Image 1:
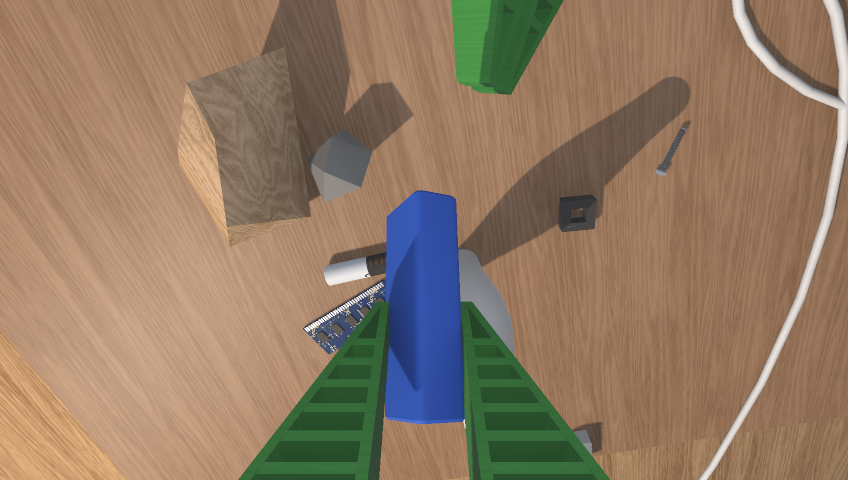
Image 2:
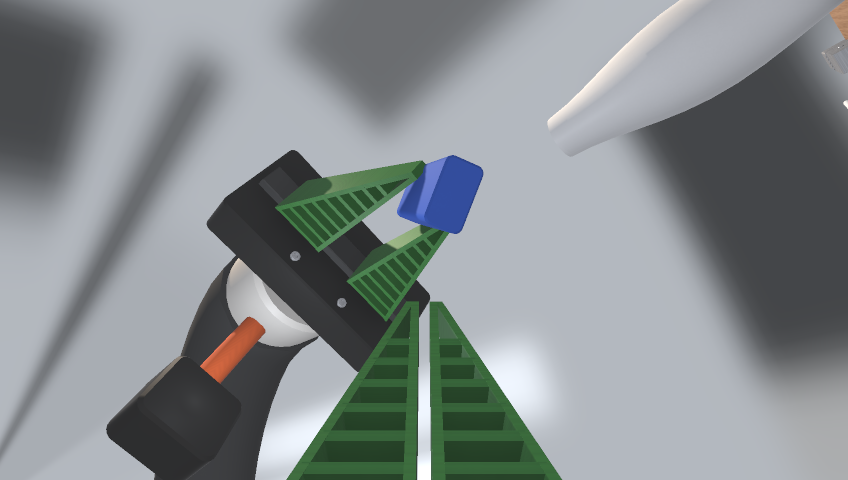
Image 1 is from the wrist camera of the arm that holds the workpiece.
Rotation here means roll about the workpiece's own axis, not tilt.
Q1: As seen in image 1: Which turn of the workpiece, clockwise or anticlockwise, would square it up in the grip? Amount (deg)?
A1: 26° anticlockwise
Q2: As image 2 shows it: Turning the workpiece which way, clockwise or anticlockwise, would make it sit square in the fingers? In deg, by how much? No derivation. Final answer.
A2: 26° clockwise
